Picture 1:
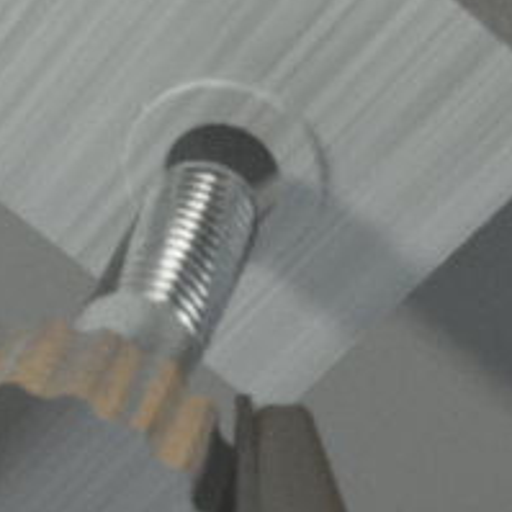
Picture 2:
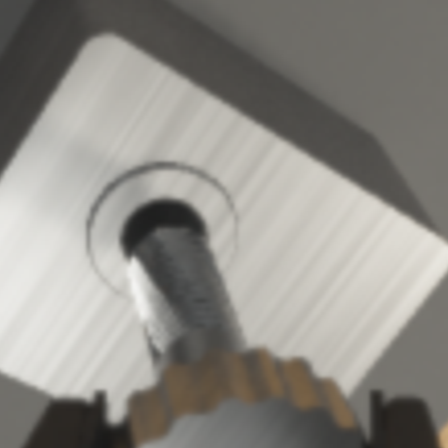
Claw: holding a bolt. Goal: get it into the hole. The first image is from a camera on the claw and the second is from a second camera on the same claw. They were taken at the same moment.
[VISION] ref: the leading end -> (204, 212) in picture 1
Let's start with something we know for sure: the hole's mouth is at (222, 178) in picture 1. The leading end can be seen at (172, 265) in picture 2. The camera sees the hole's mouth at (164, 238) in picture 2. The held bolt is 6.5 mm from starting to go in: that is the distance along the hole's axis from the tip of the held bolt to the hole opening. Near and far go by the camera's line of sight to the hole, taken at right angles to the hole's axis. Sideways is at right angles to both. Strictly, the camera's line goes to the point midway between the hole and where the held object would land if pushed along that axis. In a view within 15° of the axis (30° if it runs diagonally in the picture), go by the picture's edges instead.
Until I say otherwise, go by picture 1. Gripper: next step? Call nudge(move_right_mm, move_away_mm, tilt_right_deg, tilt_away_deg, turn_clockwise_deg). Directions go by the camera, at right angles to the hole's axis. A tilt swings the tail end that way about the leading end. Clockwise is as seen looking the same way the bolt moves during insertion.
nudge(0.0, 0.0, 0, 0, 0)
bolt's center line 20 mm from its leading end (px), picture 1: (142, 334)
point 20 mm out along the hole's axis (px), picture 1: (164, 291)
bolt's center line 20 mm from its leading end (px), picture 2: (200, 357)
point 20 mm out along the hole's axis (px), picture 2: (190, 324)
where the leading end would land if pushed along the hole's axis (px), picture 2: (164, 239)
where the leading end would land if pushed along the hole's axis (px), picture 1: (222, 178)
